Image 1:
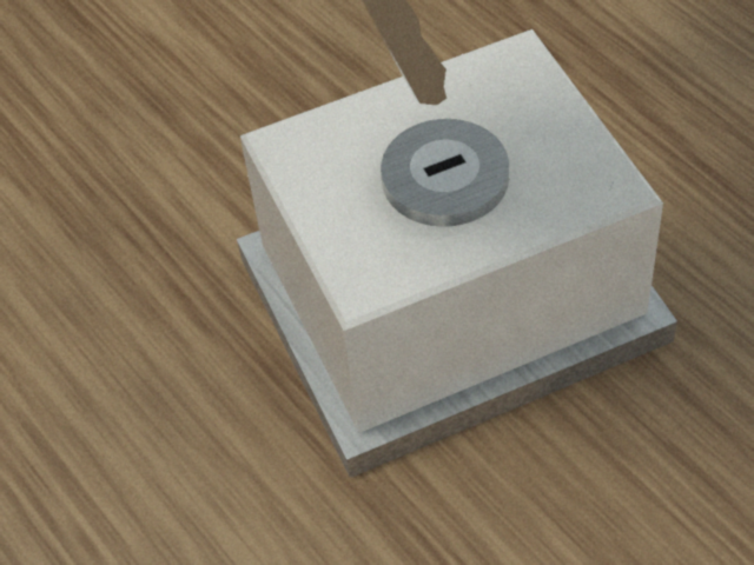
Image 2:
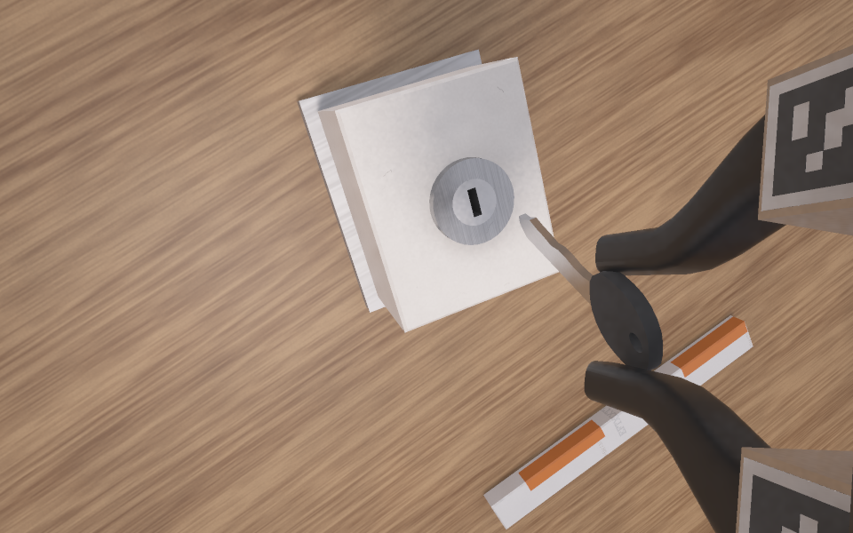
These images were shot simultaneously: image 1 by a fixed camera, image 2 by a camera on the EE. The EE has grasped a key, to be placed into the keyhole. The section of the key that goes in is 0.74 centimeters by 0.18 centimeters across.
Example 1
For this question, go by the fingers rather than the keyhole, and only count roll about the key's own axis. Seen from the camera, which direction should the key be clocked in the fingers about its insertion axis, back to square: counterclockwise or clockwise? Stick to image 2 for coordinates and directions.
clockwise
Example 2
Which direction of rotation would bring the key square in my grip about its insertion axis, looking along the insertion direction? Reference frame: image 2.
Clockwise
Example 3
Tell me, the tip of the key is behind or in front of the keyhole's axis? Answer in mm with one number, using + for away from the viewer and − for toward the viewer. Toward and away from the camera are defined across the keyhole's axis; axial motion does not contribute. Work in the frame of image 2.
3.9
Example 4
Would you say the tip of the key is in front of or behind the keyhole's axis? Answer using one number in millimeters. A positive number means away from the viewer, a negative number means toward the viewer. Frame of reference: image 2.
3.9
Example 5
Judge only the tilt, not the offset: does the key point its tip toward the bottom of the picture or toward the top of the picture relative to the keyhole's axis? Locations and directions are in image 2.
up
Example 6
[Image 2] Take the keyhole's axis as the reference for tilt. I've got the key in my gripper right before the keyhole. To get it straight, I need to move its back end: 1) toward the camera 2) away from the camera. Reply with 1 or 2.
1
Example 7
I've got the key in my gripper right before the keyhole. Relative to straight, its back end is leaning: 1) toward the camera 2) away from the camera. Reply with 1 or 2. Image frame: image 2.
2
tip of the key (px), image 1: (439, 99)
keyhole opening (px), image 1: (444, 165)
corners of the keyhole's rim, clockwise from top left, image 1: (422, 168), (460, 153), (466, 162), (428, 177)
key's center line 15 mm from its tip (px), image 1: (411, 46)
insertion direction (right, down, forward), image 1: [0.06, 0.60, 0.80]
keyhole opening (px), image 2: (474, 202)
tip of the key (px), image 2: (522, 218)
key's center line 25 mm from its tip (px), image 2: (574, 270)
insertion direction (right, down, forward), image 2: [-0.31, -0.25, 0.92]
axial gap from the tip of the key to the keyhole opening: 22.4 mm
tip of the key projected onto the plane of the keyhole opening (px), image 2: (486, 205)
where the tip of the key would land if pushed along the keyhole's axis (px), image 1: (443, 180)
